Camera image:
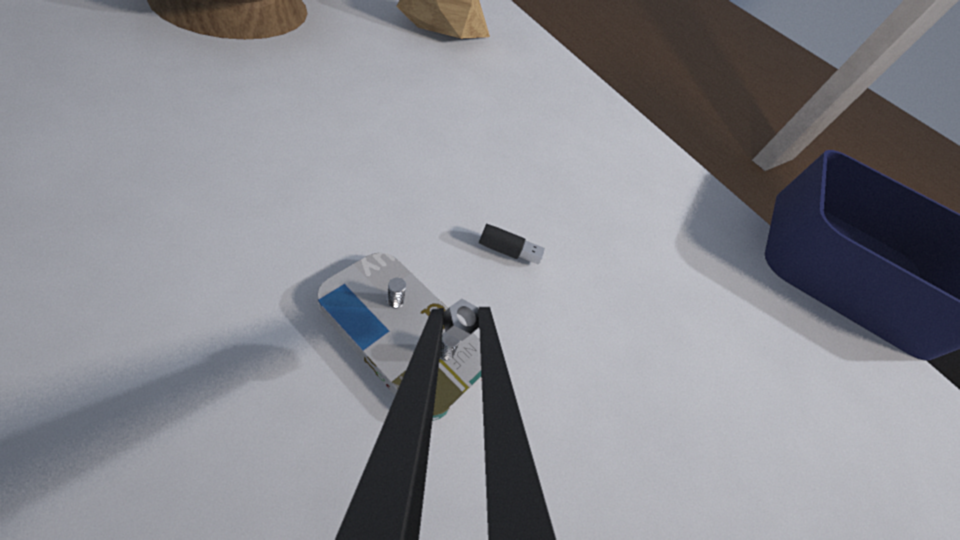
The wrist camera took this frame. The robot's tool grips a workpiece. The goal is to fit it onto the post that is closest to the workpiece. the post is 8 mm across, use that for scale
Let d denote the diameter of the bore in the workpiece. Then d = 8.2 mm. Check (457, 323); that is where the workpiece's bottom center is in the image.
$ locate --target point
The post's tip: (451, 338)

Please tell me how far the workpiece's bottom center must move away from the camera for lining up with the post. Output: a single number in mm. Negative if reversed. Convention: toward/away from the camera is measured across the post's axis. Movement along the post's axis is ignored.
0

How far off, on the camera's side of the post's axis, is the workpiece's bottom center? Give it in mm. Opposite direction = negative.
0

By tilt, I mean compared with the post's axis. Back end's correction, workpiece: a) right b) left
b

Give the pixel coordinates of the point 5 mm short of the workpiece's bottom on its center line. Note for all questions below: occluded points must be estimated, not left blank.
(463, 318)

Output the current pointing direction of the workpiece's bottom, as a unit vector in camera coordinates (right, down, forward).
[-0.53, 0.50, 0.69]

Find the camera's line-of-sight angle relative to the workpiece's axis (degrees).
39

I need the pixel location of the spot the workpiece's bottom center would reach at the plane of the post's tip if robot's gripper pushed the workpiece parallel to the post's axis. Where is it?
(451, 338)

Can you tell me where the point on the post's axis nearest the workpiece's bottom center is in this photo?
(457, 323)
